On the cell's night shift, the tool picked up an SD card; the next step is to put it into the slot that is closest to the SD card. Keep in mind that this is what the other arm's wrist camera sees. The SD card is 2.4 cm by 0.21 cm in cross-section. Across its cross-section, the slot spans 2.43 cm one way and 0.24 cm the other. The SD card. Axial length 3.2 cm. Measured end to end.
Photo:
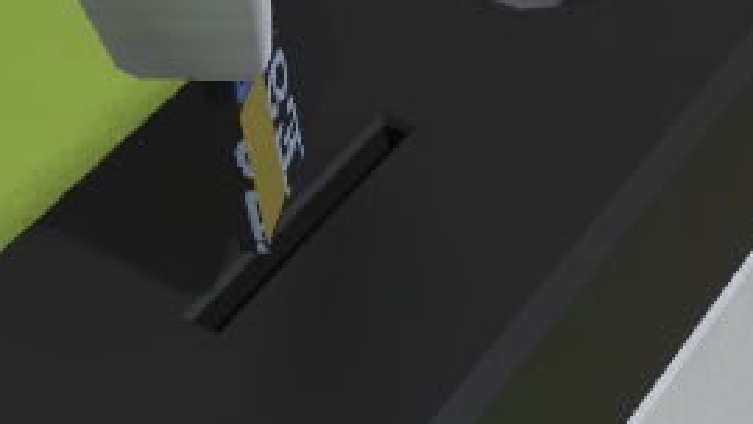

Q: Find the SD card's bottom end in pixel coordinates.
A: x=291, y=152
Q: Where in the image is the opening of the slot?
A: x=304, y=217
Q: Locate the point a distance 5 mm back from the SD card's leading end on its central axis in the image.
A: x=280, y=98
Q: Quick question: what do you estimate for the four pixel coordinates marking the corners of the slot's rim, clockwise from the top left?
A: x=383, y=118, x=407, y=127, x=216, y=327, x=191, y=315
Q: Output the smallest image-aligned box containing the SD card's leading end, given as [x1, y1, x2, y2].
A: [241, 63, 335, 254]
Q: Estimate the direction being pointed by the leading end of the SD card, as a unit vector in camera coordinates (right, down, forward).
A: [0.11, 0.88, 0.47]
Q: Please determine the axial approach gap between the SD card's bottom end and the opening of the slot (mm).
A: 5.7 mm
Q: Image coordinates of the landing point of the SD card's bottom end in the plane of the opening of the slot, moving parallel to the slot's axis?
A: x=300, y=206
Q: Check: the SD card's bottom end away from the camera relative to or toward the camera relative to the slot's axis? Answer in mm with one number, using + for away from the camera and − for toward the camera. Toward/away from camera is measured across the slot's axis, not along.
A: 1.2
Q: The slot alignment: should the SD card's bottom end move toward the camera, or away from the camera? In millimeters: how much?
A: Toward, 1.2 mm
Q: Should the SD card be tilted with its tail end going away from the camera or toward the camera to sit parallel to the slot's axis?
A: Toward
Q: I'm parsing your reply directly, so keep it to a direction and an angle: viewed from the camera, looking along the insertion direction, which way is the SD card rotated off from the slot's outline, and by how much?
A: counterclockwise 26°
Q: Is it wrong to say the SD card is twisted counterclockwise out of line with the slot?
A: No
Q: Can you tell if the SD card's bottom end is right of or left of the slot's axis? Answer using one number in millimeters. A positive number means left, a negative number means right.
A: 0.1
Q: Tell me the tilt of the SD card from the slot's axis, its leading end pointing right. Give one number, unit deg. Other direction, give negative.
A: 1
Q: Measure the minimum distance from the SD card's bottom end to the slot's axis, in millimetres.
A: 1.2 mm
